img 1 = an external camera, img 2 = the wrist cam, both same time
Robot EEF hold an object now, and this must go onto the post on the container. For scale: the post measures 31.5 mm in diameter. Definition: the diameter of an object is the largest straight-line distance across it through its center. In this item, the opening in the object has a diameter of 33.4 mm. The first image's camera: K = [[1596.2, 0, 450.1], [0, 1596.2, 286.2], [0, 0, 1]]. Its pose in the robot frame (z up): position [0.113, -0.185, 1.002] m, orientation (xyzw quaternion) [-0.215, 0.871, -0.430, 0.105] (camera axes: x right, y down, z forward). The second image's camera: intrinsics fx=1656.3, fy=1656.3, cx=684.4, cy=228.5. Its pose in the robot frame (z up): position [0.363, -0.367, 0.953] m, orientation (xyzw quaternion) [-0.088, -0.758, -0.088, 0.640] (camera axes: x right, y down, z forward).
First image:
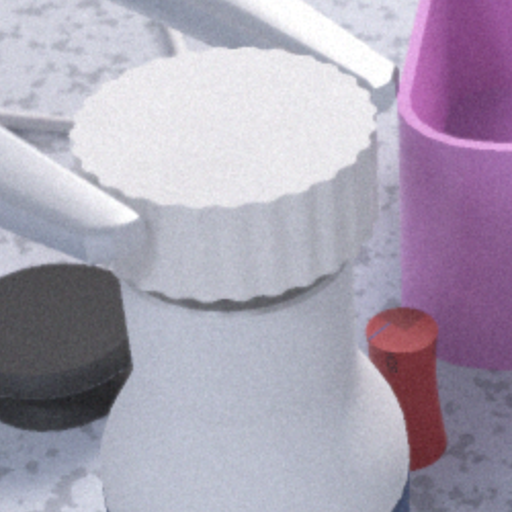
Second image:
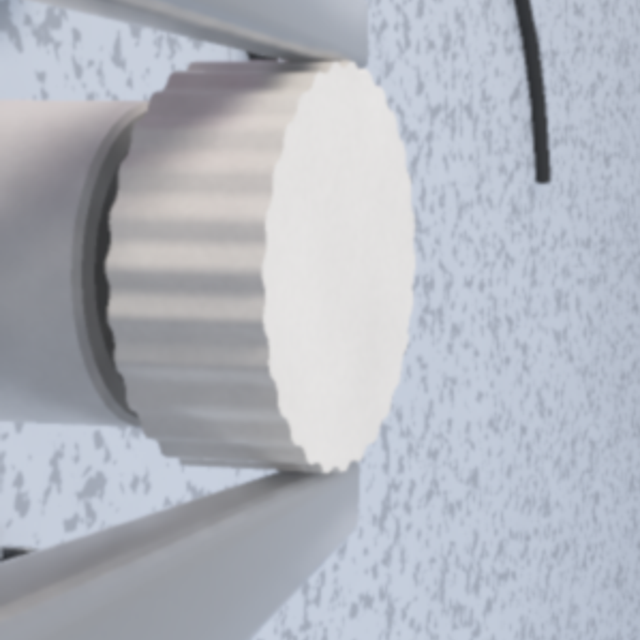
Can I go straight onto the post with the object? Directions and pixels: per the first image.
Yes. It's lined up and straight, so slide it straight on.
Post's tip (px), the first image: (234, 242)
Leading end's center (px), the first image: (233, 212)
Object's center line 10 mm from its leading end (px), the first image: (227, 148)
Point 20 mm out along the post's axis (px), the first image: (222, 113)
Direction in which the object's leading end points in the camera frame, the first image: [0.00, 0.79, 0.61]
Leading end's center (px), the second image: (209, 262)
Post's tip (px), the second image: (163, 264)
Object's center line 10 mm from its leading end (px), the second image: (307, 265)
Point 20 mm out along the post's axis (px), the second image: (360, 269)
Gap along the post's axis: 5 mm
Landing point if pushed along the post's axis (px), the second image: (163, 261)
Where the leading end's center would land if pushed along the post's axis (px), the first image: (236, 241)
